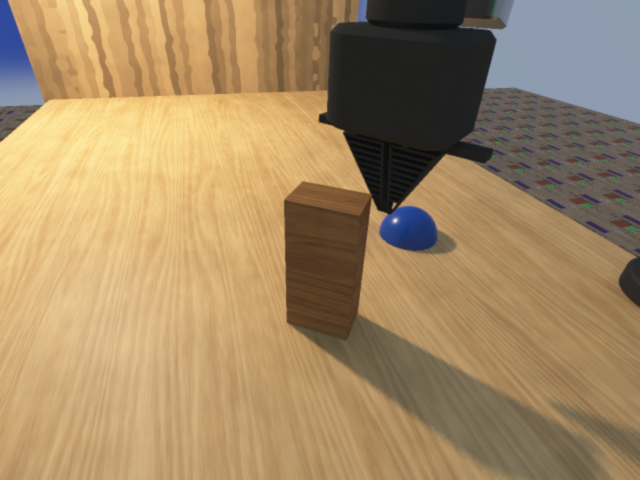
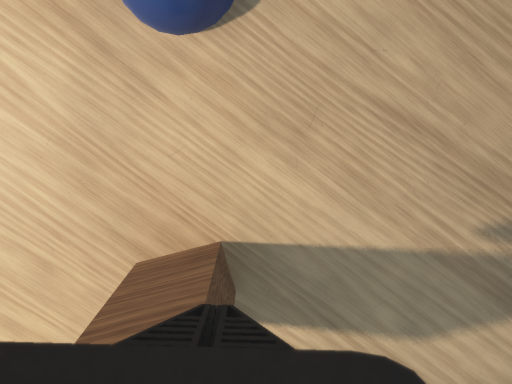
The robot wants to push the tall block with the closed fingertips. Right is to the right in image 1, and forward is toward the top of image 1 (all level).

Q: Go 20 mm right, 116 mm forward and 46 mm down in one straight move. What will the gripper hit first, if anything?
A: Nothing
